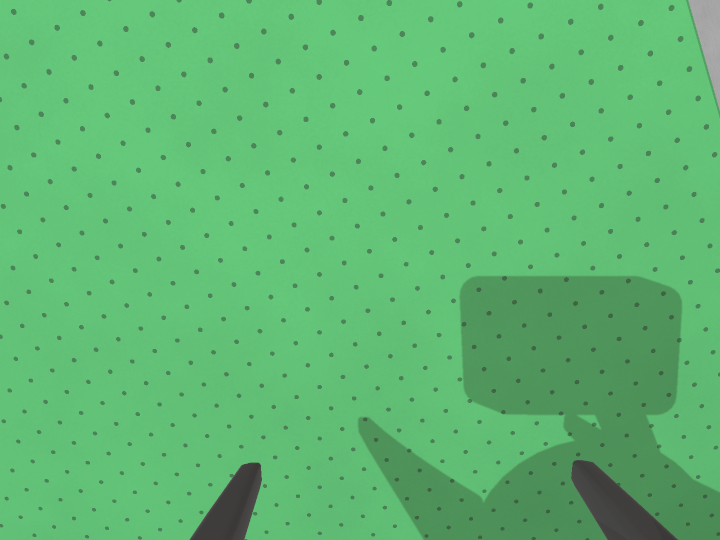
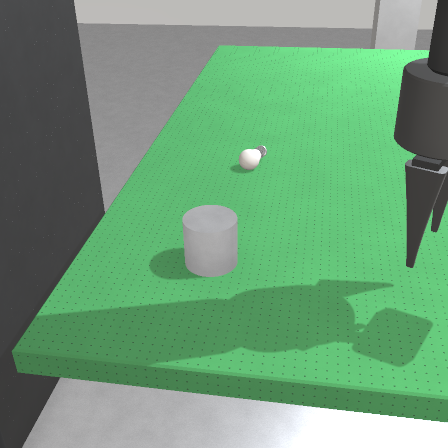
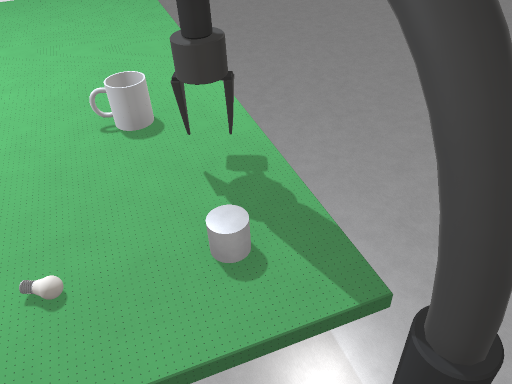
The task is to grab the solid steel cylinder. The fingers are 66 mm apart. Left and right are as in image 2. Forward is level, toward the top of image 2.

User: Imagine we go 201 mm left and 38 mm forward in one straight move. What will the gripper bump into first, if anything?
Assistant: Nothing
